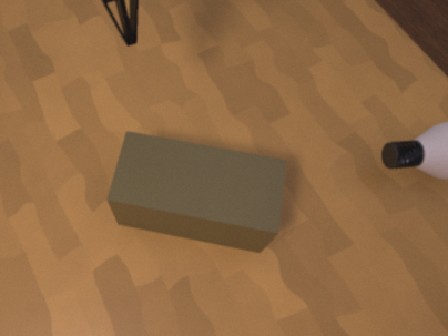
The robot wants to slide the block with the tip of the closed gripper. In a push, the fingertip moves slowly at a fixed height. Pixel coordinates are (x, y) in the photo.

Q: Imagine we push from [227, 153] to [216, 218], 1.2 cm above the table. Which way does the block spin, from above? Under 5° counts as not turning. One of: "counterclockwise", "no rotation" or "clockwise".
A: clockwise
